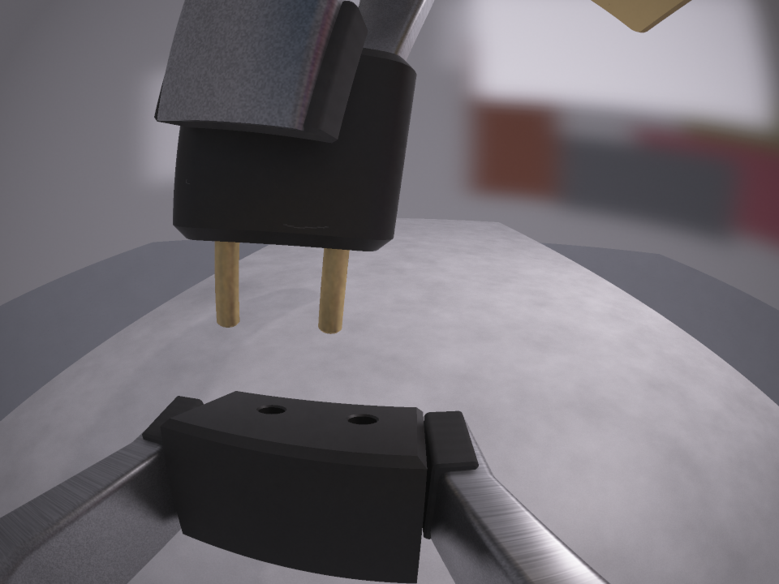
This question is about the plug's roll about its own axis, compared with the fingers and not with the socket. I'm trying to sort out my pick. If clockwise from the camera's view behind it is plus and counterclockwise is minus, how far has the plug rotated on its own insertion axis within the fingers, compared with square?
-18.9°

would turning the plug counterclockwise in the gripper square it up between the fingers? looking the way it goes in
no

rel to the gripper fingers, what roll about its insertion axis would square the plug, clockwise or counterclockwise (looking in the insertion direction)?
clockwise

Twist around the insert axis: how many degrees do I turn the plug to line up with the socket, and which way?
18.3°, clockwise

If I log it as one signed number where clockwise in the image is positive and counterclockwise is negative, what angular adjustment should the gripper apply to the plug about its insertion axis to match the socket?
18.3°

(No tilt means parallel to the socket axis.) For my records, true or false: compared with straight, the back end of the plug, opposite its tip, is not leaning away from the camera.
True

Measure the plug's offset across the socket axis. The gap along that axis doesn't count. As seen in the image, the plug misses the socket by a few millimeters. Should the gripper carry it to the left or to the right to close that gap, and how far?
To the right, 7 mm

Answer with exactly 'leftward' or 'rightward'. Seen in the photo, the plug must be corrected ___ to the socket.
rightward

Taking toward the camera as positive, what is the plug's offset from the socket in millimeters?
3 mm
